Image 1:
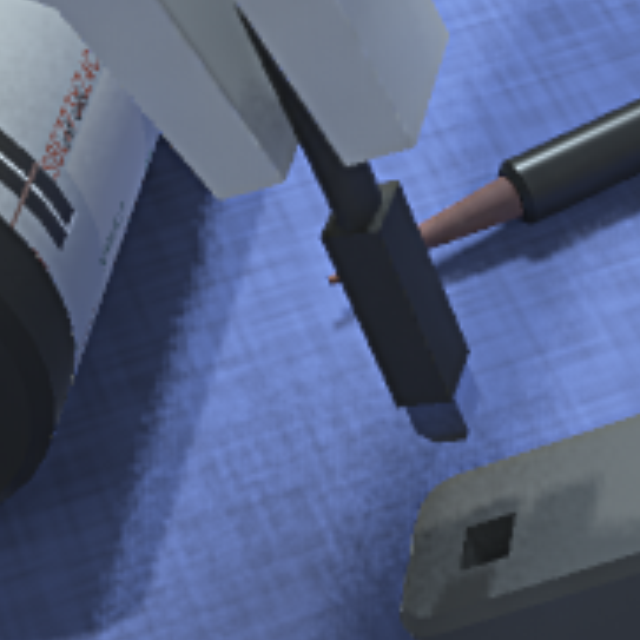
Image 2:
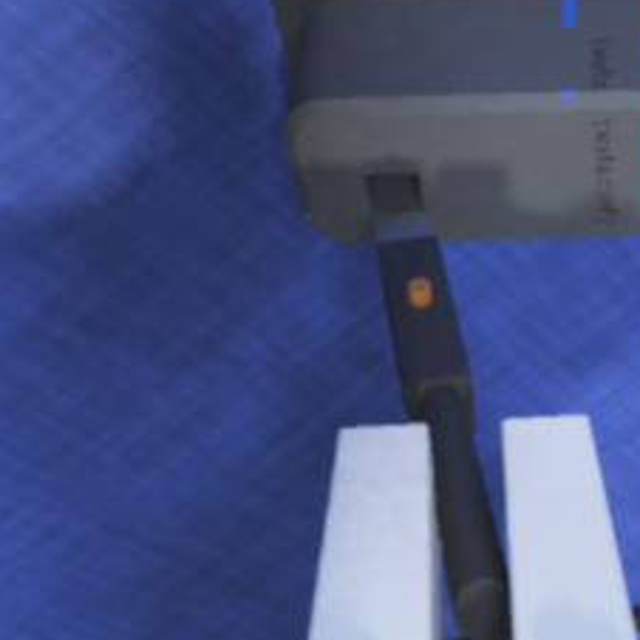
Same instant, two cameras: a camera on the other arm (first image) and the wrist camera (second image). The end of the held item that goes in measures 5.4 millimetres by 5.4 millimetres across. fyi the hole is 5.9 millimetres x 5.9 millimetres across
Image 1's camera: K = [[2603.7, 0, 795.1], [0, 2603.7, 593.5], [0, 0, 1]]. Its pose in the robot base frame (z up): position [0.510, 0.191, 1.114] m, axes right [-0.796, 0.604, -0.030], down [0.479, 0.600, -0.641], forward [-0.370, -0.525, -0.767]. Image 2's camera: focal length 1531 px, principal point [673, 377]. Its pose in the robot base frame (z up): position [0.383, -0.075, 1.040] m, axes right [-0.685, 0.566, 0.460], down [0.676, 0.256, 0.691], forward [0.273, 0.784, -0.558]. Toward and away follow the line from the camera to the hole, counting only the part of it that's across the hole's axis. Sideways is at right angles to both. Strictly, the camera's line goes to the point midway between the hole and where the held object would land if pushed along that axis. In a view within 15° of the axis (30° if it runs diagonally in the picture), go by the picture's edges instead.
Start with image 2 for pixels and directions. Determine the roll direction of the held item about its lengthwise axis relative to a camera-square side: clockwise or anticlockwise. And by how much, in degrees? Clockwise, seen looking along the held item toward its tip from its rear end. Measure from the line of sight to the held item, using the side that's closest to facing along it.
Clockwise, 5 degrees

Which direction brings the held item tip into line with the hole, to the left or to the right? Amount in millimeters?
Left, 1.1 mm

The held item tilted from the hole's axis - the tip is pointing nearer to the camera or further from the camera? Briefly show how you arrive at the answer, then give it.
If it were straight, the held item would be seen about 46° from end-on
It's seen about 38° from end-on
Its rear end leans 46 - 38 = 8° nearer to the camera, so its tip points further from the camera
Answer: Further

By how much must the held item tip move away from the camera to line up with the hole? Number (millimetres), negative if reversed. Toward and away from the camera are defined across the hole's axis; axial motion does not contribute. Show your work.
Image 2: tip at [401, 228], hole at [394, 193]
Image 1: tip at [455, 430], hole at [487, 541]
Let g be the gap along the axis, d the offset away from image 2's camera, and s the offset to the right in image 2
s ≈ 1.1 mm
In image 2 it looks 3.5 mm out along the axis: 0.7 g + 0.71 d = 3.5
In image 1 it looks 10.2 mm out along the axis: 0.8 g - 0.4 d - 0.45 s = 10.2
Solving: g = 10.6 mm, d = -5.5 mm
Answer: 5.5

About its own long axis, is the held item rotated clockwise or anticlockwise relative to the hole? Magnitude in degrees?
Clockwise, 3 degrees

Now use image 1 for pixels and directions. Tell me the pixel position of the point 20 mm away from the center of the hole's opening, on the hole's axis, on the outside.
[375, 415]

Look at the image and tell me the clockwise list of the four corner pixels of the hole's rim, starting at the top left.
[466, 527], [515, 511], [509, 556], [459, 571]

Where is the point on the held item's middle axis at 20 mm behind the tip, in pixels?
[385, 269]

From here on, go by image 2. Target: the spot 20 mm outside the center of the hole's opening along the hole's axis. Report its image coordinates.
[379, 332]

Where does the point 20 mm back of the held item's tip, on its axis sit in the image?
[430, 358]

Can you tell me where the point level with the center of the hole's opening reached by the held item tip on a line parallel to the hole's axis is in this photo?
[408, 157]

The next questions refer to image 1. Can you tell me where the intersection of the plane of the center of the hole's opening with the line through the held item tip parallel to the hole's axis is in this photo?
[512, 496]

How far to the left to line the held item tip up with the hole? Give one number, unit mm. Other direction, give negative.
4.8

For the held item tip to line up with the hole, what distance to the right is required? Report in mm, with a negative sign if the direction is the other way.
-4.8

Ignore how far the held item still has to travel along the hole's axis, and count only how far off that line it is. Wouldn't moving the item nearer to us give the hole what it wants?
Yes

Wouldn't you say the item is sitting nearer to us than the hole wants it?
No
